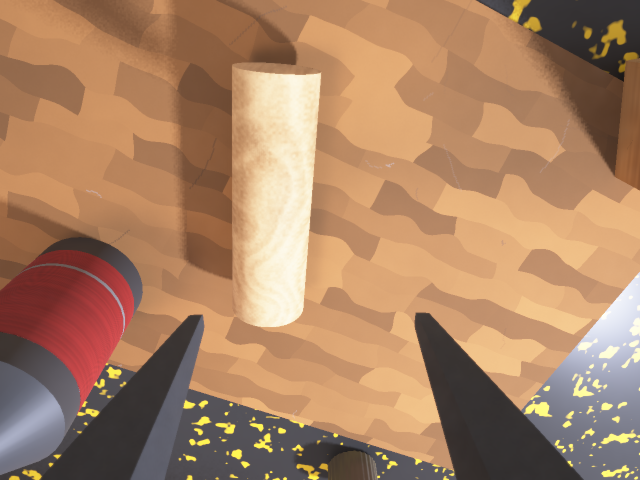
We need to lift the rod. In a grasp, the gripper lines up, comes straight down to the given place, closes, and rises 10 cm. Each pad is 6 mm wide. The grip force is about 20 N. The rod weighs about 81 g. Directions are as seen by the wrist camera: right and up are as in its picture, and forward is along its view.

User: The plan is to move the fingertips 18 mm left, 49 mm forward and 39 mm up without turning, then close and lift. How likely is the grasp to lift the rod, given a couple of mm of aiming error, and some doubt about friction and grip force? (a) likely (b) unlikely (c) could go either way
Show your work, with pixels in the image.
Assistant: Open fingertips: (190, 216) and (353, 216)
Their height above the table: 34 mm
Way in: clear.
The fingers overlap it by 4 mm from their tips.
They meet a corner or a slope.
That's too steep for friction to hold.
Answer: b
